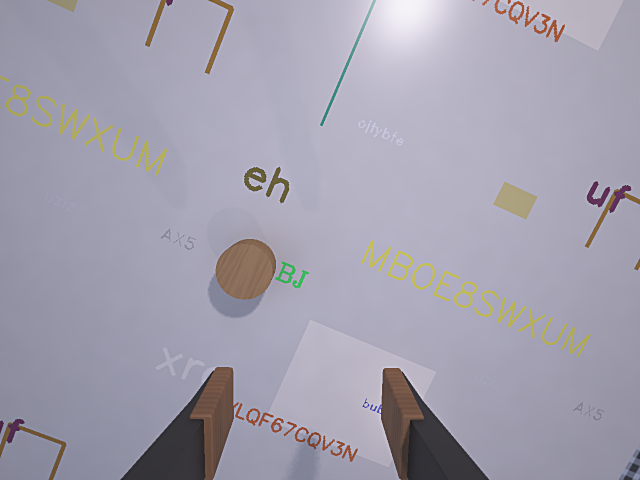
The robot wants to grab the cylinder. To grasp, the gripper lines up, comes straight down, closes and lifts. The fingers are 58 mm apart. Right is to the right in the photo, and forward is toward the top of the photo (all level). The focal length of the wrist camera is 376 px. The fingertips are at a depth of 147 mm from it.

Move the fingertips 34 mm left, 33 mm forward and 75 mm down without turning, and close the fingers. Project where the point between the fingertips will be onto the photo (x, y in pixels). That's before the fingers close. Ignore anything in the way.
[249, 270]

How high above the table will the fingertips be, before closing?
14 mm

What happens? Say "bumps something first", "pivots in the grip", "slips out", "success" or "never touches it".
success

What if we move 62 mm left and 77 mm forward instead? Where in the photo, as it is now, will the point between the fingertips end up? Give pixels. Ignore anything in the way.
[135, 196]
